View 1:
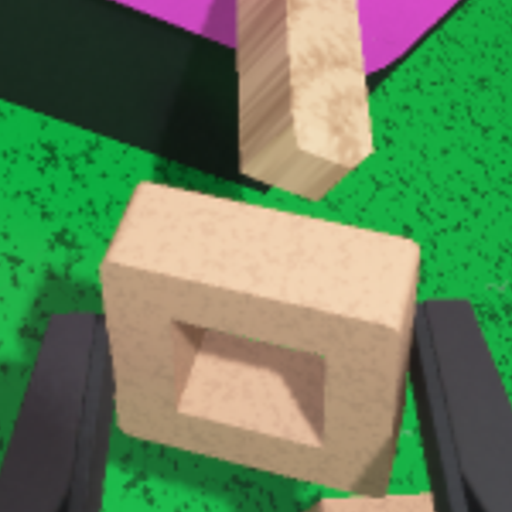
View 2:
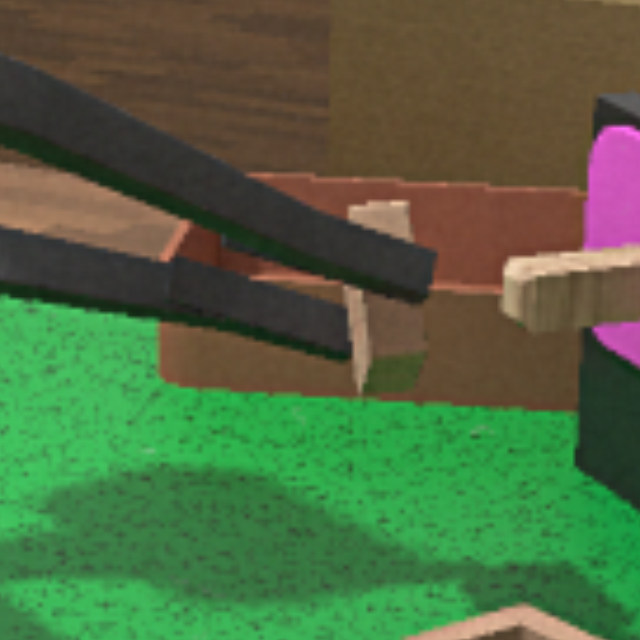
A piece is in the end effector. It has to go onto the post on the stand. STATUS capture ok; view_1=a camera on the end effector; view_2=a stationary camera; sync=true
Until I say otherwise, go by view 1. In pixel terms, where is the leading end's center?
(275, 300)

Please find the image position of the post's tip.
(307, 175)

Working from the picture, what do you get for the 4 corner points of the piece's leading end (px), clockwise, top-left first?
(135, 177), (421, 239), (404, 413), (151, 351)

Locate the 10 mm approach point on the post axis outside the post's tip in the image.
(312, 247)

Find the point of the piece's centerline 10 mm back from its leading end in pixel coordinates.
(249, 379)

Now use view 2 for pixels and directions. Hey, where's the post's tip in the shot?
(511, 297)

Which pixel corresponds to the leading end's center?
(410, 296)

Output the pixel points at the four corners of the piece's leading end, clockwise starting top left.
(407, 198), (427, 352), (413, 391), (393, 243)

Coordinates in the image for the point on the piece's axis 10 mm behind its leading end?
(358, 302)

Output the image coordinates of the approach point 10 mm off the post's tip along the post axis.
(464, 302)

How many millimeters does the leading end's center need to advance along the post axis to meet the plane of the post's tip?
19 mm

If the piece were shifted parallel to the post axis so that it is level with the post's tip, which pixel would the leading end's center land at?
(498, 287)

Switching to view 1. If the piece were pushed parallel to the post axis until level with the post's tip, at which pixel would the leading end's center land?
(269, 159)

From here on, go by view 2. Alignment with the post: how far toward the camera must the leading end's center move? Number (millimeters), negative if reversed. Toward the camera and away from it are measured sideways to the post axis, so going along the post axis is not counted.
+5

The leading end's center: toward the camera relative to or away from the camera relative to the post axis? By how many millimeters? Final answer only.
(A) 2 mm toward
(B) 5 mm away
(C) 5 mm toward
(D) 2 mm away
B

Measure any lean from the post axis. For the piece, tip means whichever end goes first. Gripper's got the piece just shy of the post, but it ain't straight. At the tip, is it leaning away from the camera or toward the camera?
Toward

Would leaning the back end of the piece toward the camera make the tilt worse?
No

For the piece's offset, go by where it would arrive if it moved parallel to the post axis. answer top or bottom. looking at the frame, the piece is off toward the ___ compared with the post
top

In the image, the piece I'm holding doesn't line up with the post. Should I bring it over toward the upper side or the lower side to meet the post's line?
lower

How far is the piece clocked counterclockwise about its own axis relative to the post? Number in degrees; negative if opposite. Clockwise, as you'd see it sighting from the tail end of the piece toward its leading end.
+34

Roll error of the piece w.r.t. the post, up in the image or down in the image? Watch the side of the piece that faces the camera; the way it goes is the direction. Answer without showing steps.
Up
